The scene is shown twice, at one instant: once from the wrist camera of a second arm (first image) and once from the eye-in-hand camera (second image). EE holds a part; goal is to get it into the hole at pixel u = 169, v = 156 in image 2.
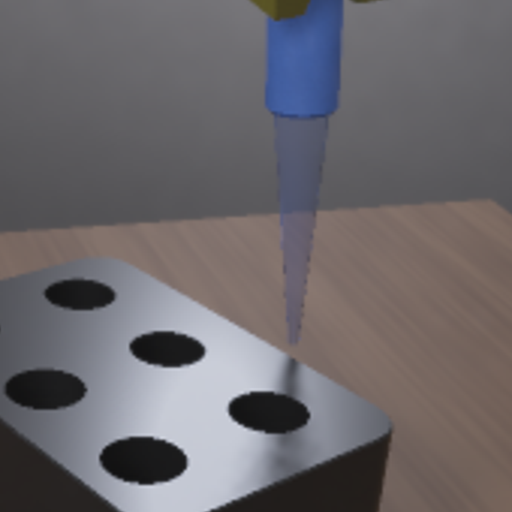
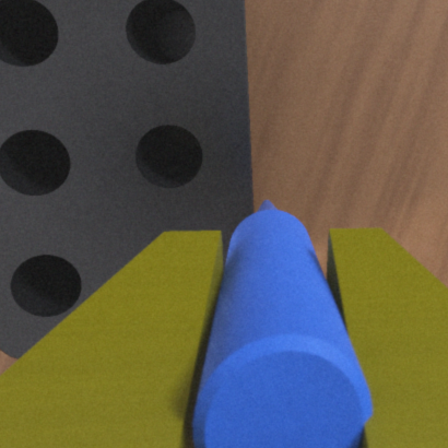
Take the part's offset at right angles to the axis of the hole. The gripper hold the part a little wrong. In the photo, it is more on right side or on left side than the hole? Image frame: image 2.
Right side
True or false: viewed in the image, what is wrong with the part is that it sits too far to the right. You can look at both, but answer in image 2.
True
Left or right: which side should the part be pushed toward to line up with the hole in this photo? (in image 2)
left
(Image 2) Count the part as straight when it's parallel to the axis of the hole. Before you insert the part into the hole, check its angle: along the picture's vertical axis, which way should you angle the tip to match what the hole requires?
Up
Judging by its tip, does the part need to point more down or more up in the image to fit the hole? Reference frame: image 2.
up
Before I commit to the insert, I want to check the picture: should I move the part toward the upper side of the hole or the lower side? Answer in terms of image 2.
Move it toward the upper side in the picture.
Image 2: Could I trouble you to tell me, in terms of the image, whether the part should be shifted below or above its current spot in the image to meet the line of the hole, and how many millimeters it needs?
Above, 13.7 mm
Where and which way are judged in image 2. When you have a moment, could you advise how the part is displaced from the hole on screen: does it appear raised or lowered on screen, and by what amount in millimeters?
Lowered, 13.7 mm
